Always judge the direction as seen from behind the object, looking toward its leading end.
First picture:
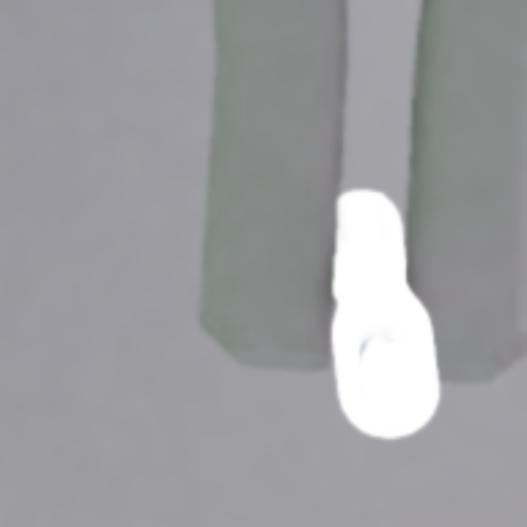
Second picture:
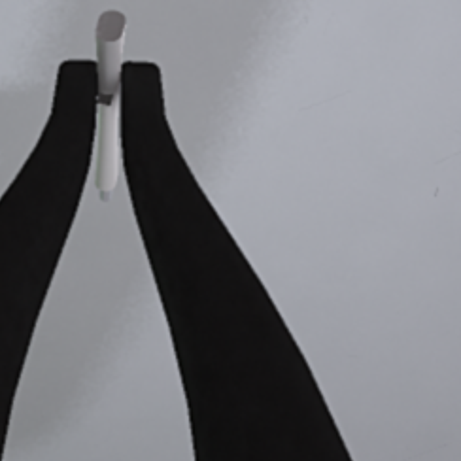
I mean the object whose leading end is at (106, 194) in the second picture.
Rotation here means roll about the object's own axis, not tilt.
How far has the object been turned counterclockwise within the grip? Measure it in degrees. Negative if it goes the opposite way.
-10
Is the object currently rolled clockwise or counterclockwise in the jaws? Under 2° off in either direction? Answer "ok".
clockwise
